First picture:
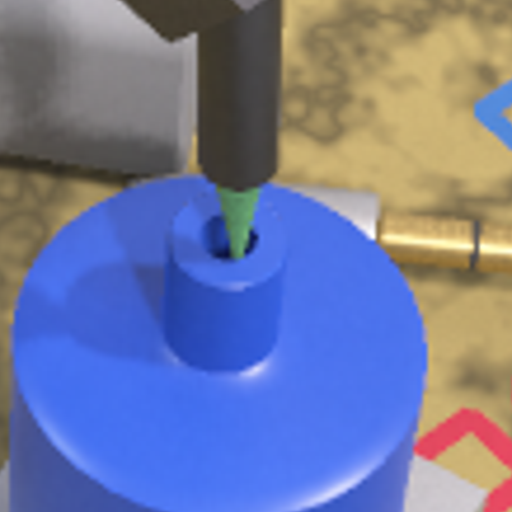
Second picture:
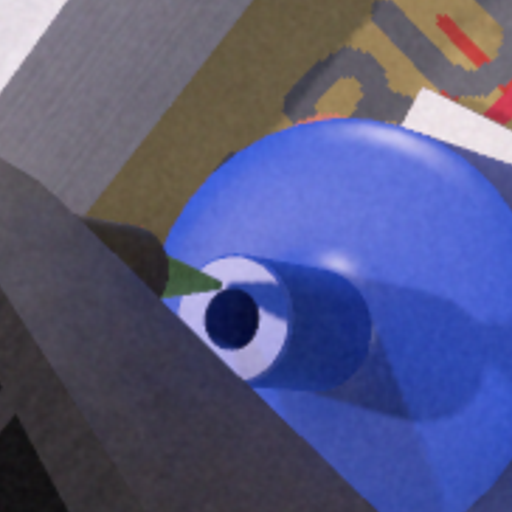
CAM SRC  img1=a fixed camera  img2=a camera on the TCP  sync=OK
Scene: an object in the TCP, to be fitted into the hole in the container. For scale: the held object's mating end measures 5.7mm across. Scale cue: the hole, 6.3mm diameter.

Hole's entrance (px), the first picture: (228, 236)
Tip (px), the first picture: (237, 255)
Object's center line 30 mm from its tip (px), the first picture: (239, 77)
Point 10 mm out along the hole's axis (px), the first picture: (233, 181)
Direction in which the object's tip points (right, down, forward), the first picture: [0.08, 0.69, 0.72]
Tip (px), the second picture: (217, 284)
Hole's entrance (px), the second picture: (231, 319)
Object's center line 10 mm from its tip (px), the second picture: (165, 277)
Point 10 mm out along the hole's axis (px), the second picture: (175, 312)
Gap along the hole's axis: 1.3 mm
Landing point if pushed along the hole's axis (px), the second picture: (223, 285)
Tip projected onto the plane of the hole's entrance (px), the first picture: (237, 262)
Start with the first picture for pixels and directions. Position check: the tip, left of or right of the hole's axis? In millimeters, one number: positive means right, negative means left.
1.2
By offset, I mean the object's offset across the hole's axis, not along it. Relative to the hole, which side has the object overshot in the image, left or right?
Right
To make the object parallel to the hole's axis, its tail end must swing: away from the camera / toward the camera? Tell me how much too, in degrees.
0°
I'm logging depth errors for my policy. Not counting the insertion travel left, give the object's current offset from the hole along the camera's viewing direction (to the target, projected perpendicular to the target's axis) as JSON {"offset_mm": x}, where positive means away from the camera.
{"offset_mm": -3.2}
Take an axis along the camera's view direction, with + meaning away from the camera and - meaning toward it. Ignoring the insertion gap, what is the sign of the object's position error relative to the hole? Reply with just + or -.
-
